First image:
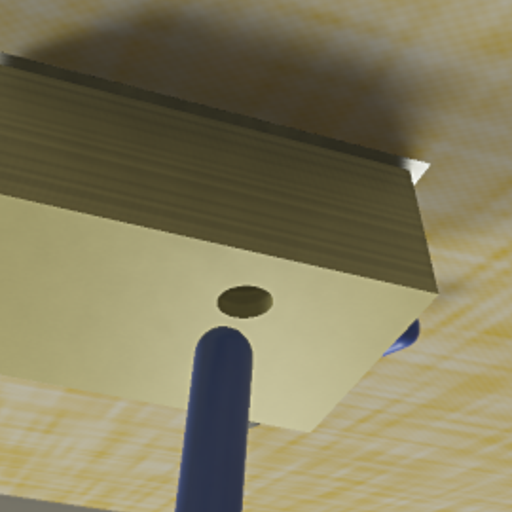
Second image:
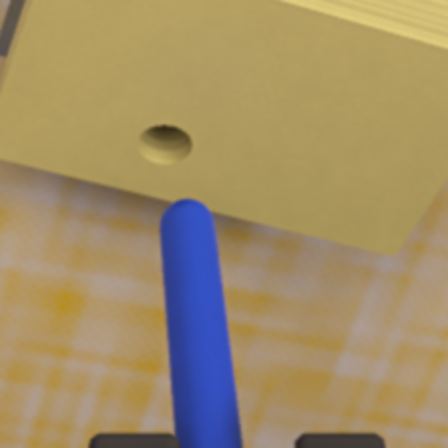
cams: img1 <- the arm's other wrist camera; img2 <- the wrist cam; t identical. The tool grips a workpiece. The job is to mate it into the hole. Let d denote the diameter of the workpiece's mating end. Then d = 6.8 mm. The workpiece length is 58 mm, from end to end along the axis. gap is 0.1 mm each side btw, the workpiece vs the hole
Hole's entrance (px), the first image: (245, 302)
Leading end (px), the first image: (226, 332)
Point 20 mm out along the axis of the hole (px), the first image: (254, 458)
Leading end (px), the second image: (184, 205)
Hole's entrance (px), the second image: (164, 144)
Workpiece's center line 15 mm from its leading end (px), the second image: (196, 315)
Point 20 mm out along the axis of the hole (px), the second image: (154, 281)
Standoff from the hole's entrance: 7 mm
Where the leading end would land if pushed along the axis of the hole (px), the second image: (187, 164)
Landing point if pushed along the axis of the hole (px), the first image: (224, 285)
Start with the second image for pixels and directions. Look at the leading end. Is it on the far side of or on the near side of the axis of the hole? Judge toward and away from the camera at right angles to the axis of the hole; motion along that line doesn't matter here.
Far side
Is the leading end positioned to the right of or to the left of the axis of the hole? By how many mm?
3 mm right
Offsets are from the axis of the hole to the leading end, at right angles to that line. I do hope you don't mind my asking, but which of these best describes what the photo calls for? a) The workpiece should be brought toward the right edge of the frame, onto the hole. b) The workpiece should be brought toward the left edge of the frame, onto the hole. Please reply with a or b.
b
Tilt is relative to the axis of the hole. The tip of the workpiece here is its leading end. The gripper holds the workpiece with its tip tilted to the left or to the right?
The tip is tilted to the left.
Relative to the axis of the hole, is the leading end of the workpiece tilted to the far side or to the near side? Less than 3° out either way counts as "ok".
ok
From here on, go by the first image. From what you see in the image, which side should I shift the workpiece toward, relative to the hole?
The right
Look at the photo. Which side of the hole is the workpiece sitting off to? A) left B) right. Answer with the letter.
A
